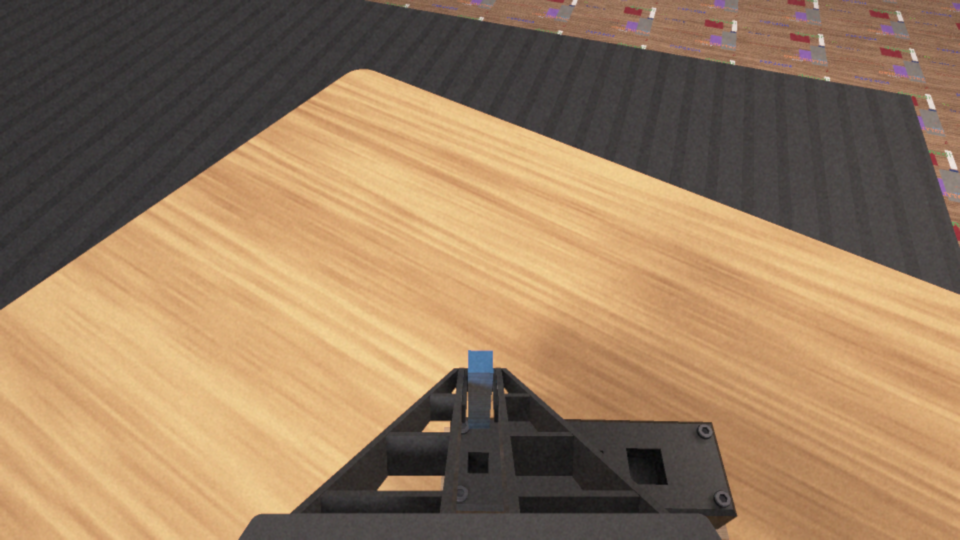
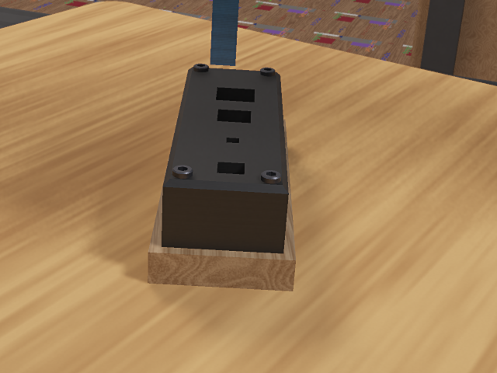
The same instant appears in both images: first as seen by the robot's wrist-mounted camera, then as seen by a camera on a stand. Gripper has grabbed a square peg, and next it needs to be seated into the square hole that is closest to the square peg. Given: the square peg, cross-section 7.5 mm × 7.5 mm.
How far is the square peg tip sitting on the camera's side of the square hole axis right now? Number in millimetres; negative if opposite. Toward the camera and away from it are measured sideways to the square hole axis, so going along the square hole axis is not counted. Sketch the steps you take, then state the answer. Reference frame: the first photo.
The first photo: tip at (478, 418), square hole at (478, 462)
The second photo: tip at (222, 61), square hole at (230, 168)
Let g be the gap along the axis, d the offset away from the first photo's camera, and s the offset to the right in the first photo
s ≈ -0.3 mm
In the first photo it looks 14.9 mm out along the axis: 0.32 g + 0.95 d = 14.9
In the second photo it looks 31.4 mm out along the axis: 0.91 g + 0.01 d + 0.41 s = 31.4
Solving: g = 34.6 mm, d = 4.0 mm
Final answer: -4.0

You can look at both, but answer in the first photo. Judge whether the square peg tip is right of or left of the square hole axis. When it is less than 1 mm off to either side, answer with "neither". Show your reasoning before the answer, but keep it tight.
Tip at (478, 418), square hole at (478, 462)
Gap along the axis ≈ 34.4 mm
Pushed straight in, it lands at (477, 452)
Its miss has a component of 0.7 px left
Scale that way ≈ 2.45 px/mm
Offset = 0.7 / 2.45 = 0.3 mm
Final answer: neither
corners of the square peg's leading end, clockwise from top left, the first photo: (468, 408), (489, 408), (489, 428), (468, 428)
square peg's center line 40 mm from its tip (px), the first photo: (480, 364)
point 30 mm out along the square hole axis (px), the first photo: (479, 434)
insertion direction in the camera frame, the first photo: [-0.01, 0.63, 0.78]
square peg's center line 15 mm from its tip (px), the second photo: (225, 11)
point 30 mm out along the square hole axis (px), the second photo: (236, 76)
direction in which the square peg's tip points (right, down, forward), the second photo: [-0.06, 0.90, 0.43]
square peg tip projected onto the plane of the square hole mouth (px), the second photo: (217, 167)
